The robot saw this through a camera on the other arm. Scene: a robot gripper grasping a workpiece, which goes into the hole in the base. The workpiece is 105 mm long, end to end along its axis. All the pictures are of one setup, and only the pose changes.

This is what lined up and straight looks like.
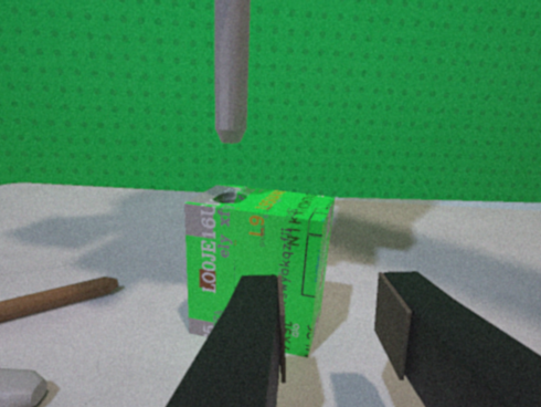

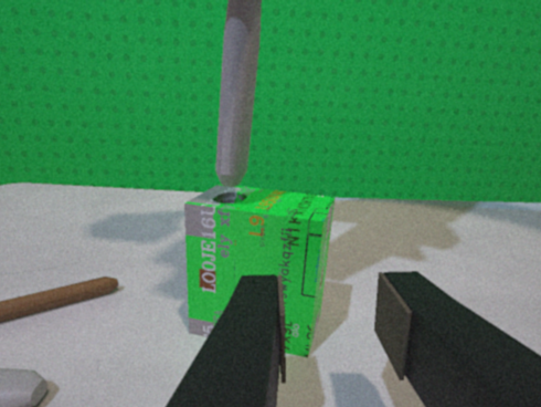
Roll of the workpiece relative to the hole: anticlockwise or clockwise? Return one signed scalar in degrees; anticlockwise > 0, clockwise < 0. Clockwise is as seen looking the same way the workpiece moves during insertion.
0
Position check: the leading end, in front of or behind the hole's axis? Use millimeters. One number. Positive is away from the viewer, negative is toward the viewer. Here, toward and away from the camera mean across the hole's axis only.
-5.8
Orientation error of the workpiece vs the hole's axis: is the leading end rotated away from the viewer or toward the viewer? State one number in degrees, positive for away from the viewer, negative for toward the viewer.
+3
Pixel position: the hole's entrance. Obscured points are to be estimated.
x=230, y=197
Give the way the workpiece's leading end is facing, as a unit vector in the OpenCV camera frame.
[-0.12, 0.89, 0.45]

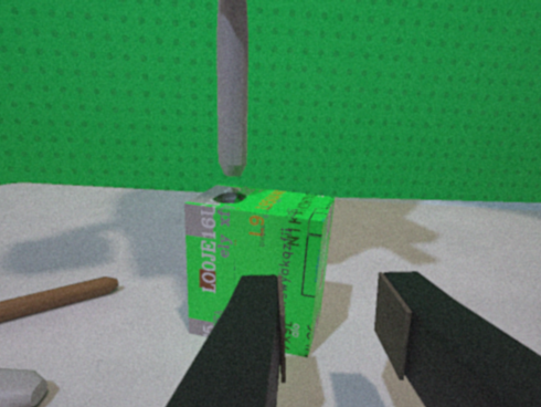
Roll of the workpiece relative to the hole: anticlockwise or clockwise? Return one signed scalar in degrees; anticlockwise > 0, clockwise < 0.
+36
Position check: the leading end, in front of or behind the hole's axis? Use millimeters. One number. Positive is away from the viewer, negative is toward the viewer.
+4.3
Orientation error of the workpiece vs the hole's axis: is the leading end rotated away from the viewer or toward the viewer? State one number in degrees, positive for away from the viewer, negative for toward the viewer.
-2
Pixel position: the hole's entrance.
x=230, y=197
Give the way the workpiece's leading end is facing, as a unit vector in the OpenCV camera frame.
[-0.04, 0.92, 0.39]

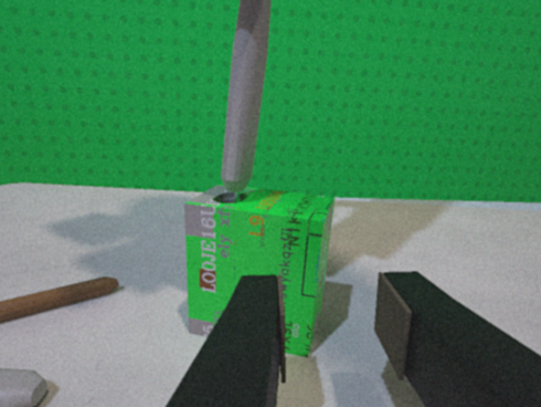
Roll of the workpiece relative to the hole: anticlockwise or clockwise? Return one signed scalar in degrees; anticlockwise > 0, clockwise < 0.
-2
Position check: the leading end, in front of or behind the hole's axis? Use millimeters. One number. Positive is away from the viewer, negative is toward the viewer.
-2.6
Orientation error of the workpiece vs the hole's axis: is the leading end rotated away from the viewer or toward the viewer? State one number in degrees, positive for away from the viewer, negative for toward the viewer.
+3
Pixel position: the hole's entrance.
x=230, y=197
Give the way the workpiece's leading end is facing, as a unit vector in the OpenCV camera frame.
[-0.15, 0.89, 0.44]

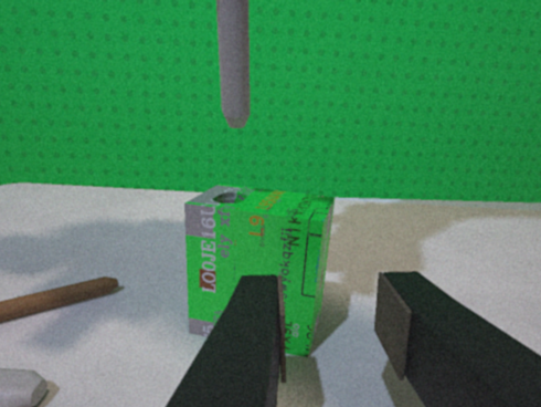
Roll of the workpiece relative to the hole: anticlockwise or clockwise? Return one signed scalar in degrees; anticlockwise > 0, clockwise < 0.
+28
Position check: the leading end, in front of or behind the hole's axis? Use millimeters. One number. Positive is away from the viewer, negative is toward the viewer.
+2.5
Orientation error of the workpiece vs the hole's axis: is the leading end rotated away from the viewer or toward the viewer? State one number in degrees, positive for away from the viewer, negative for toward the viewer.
+11
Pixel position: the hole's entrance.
x=230, y=197
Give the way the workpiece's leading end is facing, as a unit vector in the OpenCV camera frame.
[-0.02, 0.81, 0.58]

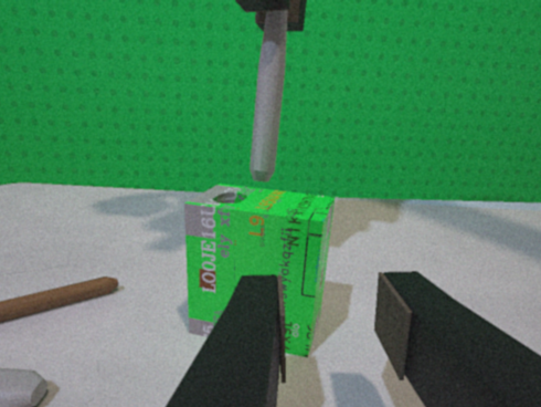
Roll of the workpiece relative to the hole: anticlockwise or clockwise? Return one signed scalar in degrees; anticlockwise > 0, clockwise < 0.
-4
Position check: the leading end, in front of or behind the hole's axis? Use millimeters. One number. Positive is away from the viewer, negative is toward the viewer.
+23.9
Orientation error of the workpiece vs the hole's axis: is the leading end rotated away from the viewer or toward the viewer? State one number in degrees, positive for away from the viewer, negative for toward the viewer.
-8
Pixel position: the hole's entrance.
x=230, y=197
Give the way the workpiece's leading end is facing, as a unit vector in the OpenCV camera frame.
[-0.10, 0.96, 0.27]

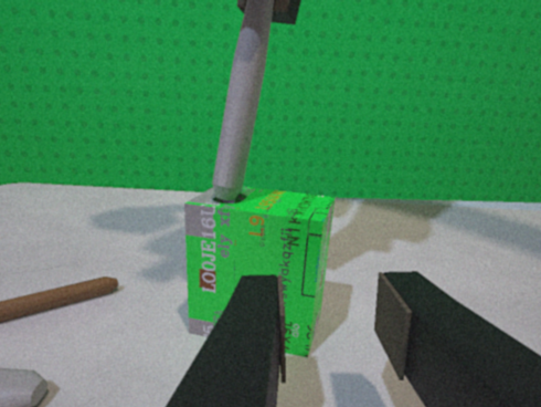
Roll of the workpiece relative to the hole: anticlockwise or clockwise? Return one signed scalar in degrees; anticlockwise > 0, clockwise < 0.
0
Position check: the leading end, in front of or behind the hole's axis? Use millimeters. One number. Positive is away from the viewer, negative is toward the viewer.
-4.4
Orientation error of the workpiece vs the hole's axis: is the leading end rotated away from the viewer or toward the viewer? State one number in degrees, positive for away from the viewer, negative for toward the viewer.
-9
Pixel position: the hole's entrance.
x=230, y=197
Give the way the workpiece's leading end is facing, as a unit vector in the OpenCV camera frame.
[-0.21, 0.95, 0.25]

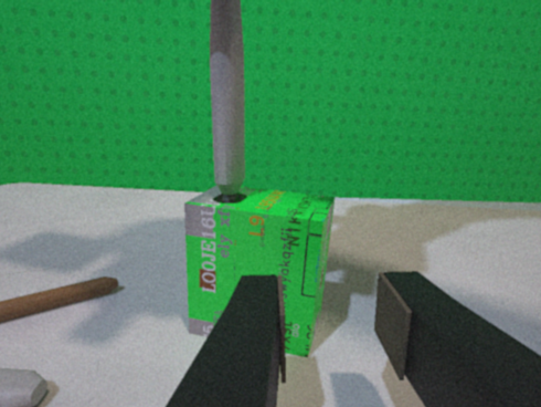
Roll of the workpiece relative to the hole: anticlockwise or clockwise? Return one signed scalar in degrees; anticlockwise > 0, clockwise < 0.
-2
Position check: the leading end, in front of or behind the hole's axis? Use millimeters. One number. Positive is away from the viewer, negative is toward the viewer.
+1.7
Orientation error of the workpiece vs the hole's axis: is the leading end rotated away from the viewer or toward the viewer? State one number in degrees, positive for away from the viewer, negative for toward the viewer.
+2
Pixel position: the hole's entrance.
x=230, y=197
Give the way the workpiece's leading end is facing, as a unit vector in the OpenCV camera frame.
[-0.02, 0.89, 0.45]
